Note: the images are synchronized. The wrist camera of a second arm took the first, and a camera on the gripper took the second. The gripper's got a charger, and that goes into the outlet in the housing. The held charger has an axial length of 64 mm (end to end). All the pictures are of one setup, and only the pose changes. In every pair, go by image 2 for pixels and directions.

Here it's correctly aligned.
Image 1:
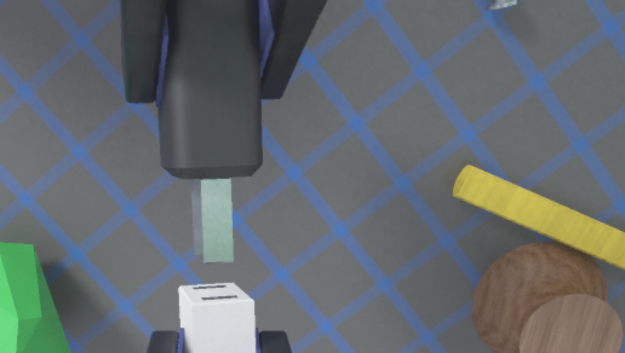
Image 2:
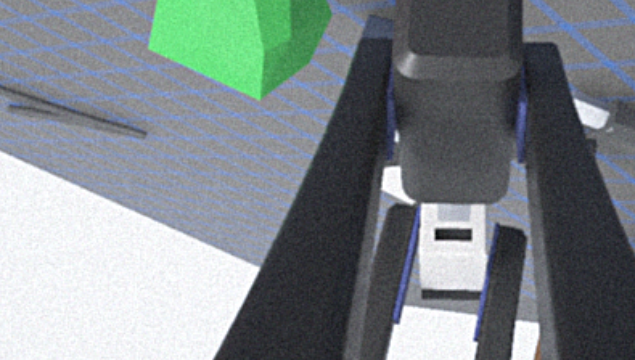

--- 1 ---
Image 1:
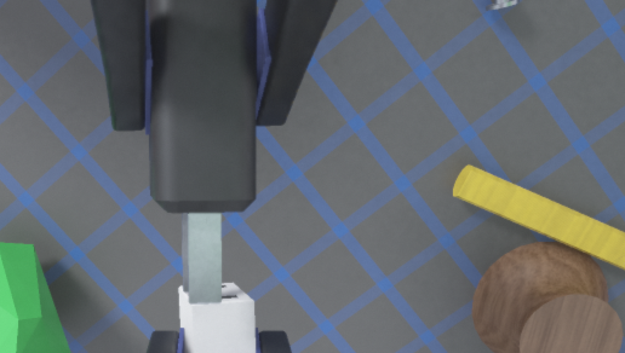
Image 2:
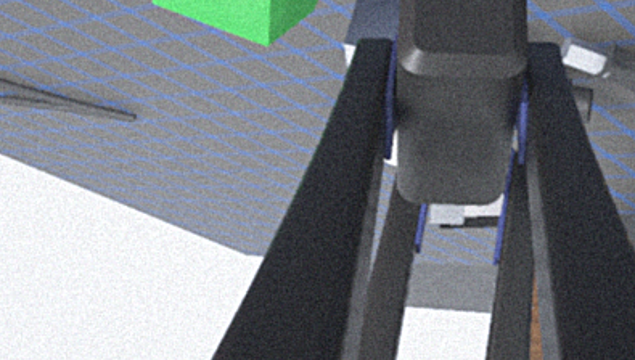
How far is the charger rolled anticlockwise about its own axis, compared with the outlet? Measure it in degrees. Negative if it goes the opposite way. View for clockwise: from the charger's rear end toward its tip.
-3
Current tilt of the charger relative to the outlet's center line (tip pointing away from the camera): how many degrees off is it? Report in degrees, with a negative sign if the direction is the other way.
-1
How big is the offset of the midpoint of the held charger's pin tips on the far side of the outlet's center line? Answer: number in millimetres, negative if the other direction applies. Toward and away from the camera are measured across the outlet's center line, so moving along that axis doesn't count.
-14.8
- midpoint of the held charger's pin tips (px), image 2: (447, 190)
